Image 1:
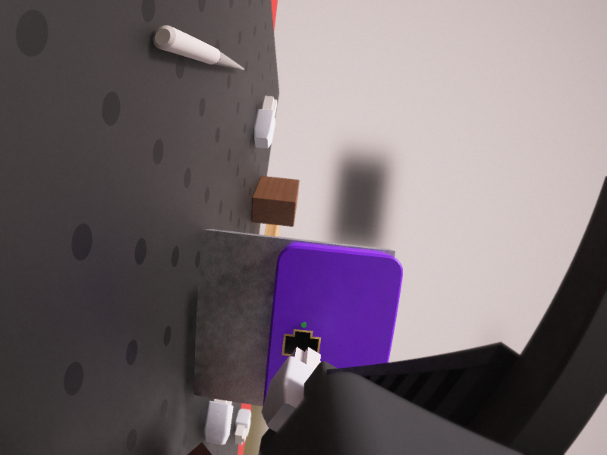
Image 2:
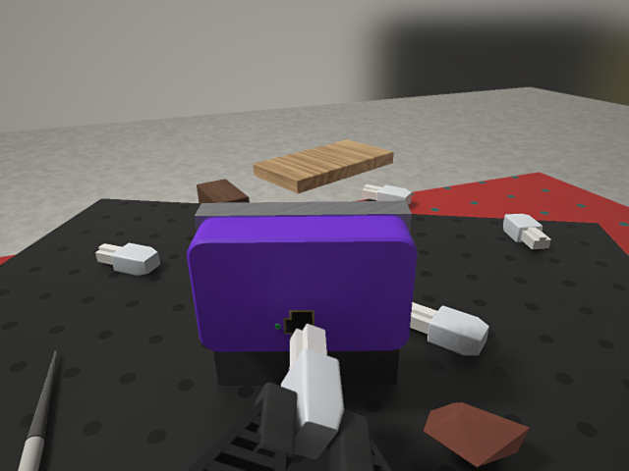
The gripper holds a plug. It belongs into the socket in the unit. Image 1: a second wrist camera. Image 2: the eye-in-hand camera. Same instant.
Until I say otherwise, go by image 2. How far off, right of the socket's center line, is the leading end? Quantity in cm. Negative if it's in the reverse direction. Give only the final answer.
0.23
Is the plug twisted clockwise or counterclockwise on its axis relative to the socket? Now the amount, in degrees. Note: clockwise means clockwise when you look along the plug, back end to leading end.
27° clockwise
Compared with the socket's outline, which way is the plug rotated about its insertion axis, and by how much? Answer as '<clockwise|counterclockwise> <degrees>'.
clockwise 27
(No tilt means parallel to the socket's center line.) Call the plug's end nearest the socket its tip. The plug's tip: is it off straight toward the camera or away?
Toward, by 3°.
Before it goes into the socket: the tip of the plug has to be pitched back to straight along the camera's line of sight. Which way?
Away from the lens
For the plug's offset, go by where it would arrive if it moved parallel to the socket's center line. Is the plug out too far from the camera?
No
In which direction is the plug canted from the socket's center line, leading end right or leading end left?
Left
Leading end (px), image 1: (305, 362)
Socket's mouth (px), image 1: (301, 346)
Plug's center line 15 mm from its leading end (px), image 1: (303, 382)
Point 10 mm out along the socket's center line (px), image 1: (301, 356)
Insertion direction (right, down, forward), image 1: [0.00, -0.02, 1.00]
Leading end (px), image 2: (308, 338)
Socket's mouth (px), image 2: (302, 326)
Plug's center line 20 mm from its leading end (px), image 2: (309, 384)
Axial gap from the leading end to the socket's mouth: 0.91 cm
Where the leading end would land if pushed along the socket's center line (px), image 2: (308, 321)
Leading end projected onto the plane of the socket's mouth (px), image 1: (305, 352)
